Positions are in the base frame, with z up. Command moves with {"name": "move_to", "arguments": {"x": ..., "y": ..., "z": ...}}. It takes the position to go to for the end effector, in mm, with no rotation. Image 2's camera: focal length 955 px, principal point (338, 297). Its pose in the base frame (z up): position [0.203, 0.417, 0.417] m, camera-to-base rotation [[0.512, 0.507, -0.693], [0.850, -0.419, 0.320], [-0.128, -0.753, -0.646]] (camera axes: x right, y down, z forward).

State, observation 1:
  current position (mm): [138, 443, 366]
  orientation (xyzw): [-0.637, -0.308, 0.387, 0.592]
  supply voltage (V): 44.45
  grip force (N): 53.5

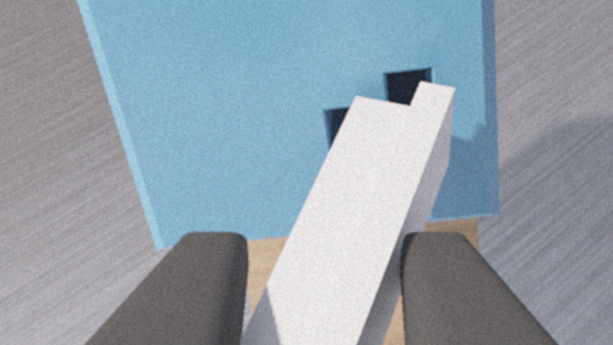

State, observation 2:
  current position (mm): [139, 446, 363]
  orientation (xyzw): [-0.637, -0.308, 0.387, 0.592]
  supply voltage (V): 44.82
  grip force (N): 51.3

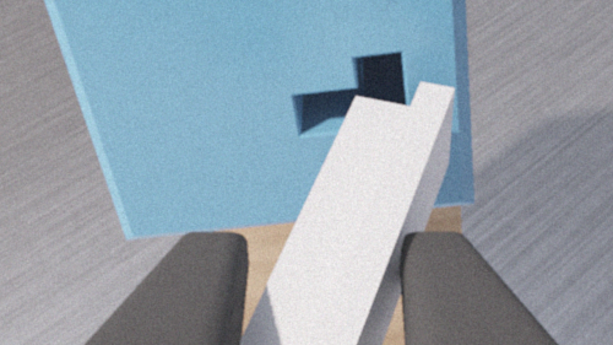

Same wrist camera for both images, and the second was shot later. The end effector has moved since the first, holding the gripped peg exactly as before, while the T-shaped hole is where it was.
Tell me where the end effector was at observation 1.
[138, 443, 366]

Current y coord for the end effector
446

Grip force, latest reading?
51.3 N
